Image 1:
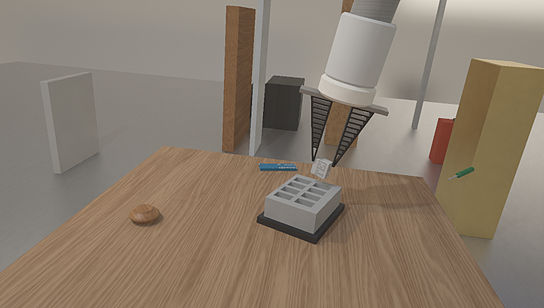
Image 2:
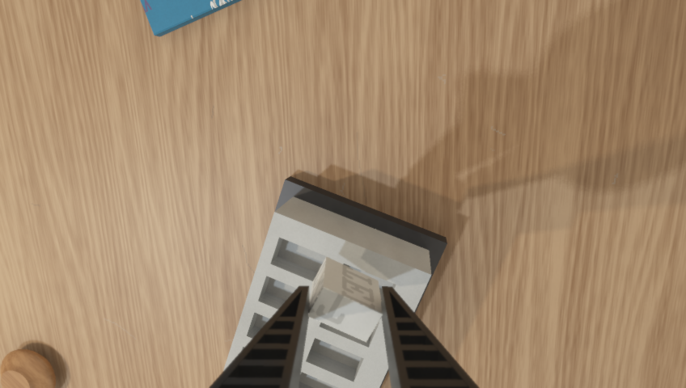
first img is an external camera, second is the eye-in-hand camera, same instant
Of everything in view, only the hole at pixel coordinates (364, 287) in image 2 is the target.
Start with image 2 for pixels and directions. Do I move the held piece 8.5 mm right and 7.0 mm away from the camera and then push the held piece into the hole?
Not yet. Swing the held piece's back end 9° left, pivoting on its leading end. Roll it 7° counterclockwise, as seen from its back end. Then make that move, and slide it straight in.

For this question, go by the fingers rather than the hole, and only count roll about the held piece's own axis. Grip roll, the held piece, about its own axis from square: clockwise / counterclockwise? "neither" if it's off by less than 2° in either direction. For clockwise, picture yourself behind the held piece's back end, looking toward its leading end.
clockwise
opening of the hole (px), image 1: [322, 186]
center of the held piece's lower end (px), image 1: [319, 174]
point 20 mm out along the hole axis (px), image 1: [323, 174]
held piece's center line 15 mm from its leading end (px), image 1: [322, 166]
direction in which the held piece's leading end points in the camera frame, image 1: [-0.22, 0.88, 0.42]
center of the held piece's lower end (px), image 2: [345, 281]
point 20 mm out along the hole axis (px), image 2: [358, 309]
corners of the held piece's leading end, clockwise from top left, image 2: [326, 256], [378, 280], [363, 305], [312, 282]
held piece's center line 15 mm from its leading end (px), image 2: [345, 300]
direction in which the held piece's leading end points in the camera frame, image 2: [0.01, -0.27, 0.96]
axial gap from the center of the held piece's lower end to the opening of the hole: 14.0 mm
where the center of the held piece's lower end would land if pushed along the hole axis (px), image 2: [350, 267]
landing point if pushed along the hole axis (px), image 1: [318, 183]
